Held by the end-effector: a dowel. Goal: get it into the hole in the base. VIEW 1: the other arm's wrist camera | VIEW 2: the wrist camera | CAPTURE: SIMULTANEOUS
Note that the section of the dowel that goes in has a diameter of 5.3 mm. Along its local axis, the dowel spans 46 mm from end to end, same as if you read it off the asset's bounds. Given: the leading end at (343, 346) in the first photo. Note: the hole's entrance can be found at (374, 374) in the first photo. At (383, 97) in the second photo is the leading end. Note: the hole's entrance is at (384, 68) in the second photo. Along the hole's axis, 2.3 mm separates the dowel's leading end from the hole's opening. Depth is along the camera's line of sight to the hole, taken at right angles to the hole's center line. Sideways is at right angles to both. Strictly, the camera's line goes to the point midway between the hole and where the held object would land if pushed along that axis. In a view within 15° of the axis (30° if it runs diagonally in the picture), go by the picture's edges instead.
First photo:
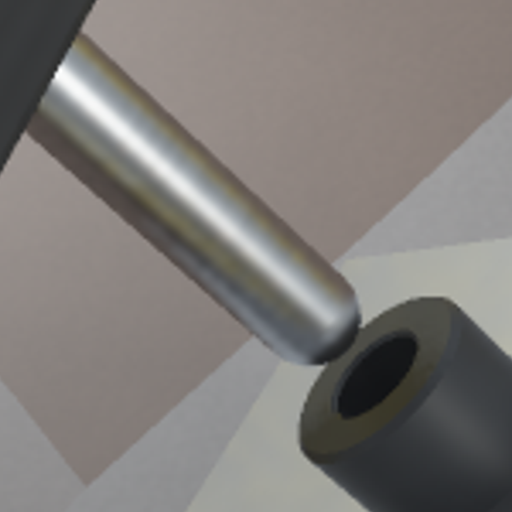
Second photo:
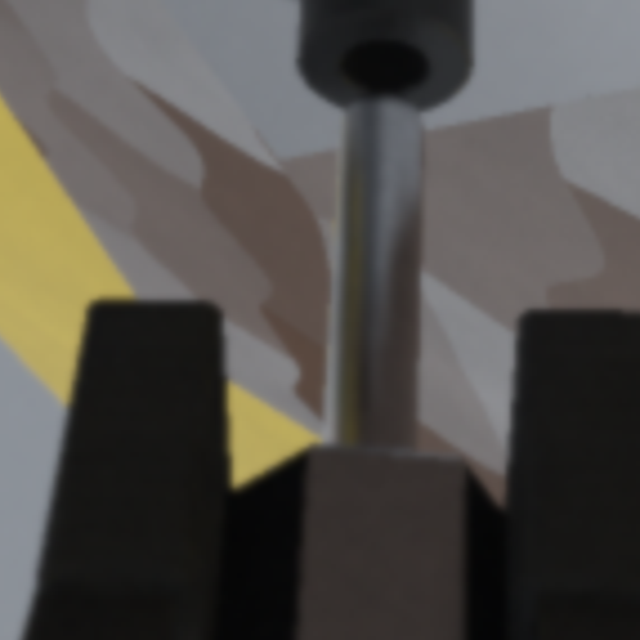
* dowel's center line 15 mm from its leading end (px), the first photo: (128, 150)
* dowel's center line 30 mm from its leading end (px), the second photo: (366, 539)
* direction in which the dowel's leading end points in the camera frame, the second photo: [0.01, -0.80, 0.60]
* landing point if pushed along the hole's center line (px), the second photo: (384, 68)
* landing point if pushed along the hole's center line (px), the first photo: (373, 374)
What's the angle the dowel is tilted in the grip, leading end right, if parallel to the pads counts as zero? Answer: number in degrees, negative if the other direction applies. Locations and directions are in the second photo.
0
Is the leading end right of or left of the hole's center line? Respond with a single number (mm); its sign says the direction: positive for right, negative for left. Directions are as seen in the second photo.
0
